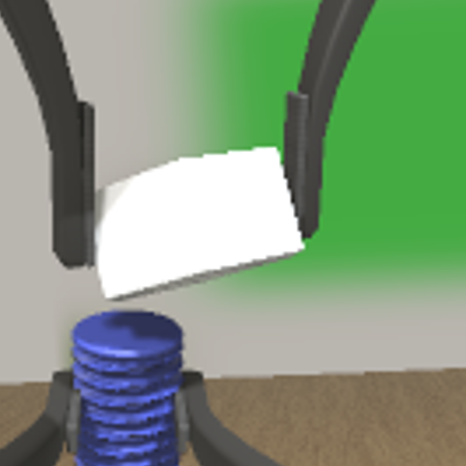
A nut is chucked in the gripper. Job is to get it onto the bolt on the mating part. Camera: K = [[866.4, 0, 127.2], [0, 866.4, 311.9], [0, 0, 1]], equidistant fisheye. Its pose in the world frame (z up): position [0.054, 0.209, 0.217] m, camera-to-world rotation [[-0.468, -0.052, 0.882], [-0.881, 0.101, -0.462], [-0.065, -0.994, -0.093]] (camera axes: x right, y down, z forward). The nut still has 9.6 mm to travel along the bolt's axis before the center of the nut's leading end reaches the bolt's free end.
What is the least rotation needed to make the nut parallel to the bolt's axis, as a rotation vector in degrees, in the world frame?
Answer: [2, -27, 3]

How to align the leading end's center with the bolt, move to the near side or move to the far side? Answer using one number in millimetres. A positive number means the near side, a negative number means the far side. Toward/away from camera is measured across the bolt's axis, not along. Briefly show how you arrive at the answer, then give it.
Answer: Leading end at [204, 277], bolt at [127, 329]
Gap along the axis ≈ 9.6 mm
Pushed straight on, it lands at [202, 331]
Its miss has a component of 0.7 px to the near side
Scale that way ≈ 2.26 px/mm
Offset = 0.7 / 2.26 = 0.3 mm
=> -0.3

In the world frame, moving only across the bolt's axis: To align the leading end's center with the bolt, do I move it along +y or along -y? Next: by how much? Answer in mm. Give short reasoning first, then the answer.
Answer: Move right ≈ -12.8 mm, along [-0.51, -0.86, -0.08]
Move to the far side ≈ 0.3 mm, along [0.82, -0.51, 0.28]
y: -12.8 × -0.86 + 0.3 × -0.51 = 10.9 mm
=> +y, 10.9 mm

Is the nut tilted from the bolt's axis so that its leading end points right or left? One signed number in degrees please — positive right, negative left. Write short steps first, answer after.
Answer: Leading end at [204, 277]
10 mm back along its center line: [189, 220]
If it were straight, that would be at [205, 220]
The difference has a component of 15.9 px left
At about 6.05 px/mm, that's 15.9 / 6.05 = 2.6 mm
Its tail end leans asin(2.6 / 10) = 15° that way, so its leading end points right
=> 15

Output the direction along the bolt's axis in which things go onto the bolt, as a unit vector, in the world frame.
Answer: [0.28, -0.08, -0.96]

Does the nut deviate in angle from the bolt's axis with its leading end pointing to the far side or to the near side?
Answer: near side

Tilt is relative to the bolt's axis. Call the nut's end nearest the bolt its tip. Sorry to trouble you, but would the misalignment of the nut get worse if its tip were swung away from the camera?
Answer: No
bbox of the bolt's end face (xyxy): [74, 310, 180, 350]
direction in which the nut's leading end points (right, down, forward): [0.25, 0.97, -0.02]
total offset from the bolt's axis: 12.8 mm
